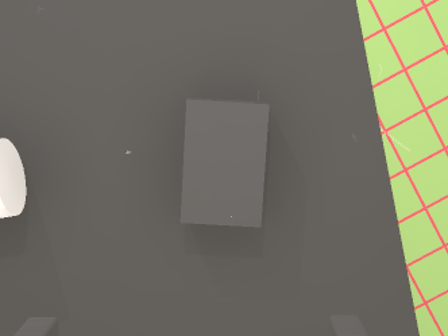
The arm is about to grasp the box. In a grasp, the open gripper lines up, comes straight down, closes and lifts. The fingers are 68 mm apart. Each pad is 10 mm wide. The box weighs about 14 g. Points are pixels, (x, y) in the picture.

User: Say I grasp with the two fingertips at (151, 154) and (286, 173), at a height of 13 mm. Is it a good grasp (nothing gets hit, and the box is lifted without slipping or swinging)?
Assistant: Yes
